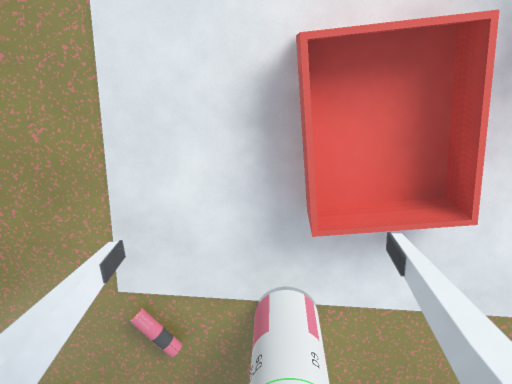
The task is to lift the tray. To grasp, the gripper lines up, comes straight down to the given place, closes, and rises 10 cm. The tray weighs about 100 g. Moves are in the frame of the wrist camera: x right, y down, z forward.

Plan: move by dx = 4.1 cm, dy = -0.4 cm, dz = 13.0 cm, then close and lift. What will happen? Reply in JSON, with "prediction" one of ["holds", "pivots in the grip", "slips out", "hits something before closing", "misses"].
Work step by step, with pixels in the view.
Open fingertips: [248, 214] and [380, 210]
Their height above the table: 3.3 cm
Way in: clear.
The fingers overlap it by 1.1 cm from their tips.
Width at the pads: 0.3 cm
Once gripped, the pads press on it head-on.
Weight: about 100 g
Center of mass: [383, 127], 7.2 cm horizontally from the middle of where it's gripped
The pads can hold that.
Answer: {"prediction": "holds"}

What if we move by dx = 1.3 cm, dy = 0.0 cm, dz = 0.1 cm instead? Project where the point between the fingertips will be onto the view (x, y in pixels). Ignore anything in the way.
[289, 244]

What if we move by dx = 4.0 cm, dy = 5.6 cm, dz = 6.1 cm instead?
[333, 339]

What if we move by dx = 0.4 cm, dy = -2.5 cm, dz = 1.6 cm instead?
[263, 174]

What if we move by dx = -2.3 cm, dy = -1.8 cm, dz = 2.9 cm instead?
[198, 192]
